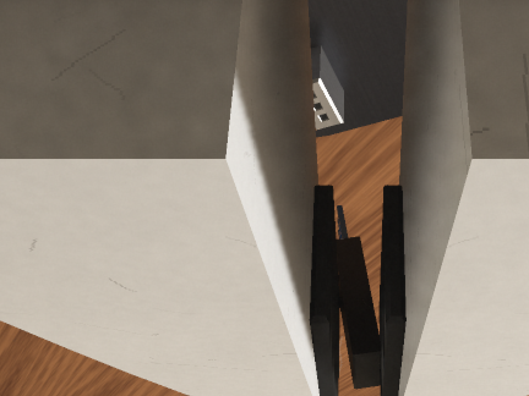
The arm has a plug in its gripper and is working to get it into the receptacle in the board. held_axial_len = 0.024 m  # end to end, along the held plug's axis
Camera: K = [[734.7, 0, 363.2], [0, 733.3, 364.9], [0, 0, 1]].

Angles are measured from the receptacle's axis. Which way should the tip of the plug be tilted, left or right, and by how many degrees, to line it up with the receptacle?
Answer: Right, 8.8 degrees
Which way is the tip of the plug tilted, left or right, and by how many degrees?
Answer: Left, 8.8 degrees
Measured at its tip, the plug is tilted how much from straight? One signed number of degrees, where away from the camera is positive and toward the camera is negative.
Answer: +3.4°
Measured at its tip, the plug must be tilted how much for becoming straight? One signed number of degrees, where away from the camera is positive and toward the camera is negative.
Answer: -3.4°
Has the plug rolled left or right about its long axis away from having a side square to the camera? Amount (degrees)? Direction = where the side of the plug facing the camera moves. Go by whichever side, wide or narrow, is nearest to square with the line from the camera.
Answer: 4.9° right
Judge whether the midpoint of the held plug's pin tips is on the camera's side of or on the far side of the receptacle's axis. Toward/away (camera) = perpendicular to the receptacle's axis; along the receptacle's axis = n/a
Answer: camera's side
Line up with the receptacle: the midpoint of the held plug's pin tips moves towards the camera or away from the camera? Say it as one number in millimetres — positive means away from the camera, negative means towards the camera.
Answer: 7.0
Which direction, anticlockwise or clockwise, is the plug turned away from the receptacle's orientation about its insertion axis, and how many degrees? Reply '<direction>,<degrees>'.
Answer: clockwise,20.2
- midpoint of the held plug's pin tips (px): (340,219)
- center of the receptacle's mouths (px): (317,106)
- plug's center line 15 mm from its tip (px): (356,309)
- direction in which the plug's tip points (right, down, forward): [-0.16, -0.87, 0.48]
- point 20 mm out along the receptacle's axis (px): (313,205)
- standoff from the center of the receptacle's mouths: 27.7 mm
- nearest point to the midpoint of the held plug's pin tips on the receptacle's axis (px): (312,247)
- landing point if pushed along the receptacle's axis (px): (342,73)
